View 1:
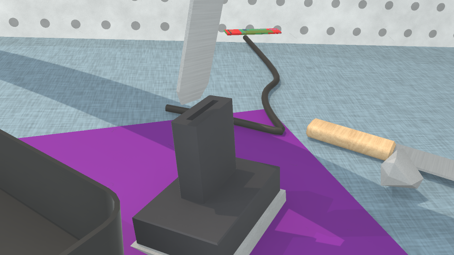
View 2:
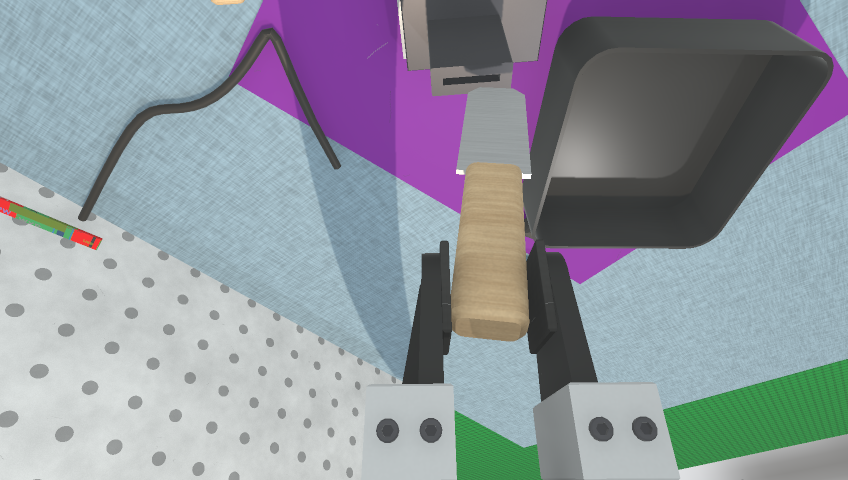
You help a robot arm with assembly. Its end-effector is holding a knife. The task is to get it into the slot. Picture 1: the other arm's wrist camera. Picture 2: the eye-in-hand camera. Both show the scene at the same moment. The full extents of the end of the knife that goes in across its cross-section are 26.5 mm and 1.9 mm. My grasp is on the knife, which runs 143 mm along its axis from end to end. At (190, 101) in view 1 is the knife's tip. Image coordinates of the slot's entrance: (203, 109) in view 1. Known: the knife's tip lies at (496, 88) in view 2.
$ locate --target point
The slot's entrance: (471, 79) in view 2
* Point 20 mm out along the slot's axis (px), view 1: (199, 74)
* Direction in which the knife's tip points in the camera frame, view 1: [-0.19, 0.90, 0.39]
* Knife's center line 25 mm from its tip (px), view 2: (495, 111)
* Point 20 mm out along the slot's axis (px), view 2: (475, 104)
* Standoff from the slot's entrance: 9.2 mm
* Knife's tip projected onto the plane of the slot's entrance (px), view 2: (493, 77)
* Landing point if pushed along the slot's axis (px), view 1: (192, 117)
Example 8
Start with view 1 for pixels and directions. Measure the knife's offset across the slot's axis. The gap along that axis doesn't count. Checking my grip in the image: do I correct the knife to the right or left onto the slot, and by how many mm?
Right, 6.2 mm
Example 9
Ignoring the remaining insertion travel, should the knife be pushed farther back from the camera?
Yes.
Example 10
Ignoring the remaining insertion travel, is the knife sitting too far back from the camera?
No.
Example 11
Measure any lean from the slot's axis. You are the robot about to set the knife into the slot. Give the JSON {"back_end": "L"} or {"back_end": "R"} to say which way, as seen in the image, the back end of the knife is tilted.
{"back_end": "R"}
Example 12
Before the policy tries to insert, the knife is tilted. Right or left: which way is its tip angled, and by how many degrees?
Left, 15 degrees
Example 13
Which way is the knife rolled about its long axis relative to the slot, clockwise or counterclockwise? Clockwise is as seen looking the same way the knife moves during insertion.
Clockwise
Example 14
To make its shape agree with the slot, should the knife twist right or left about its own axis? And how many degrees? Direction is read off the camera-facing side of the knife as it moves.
2° right
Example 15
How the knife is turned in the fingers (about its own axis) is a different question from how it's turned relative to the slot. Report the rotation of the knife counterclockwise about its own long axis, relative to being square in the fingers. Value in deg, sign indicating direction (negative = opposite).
0
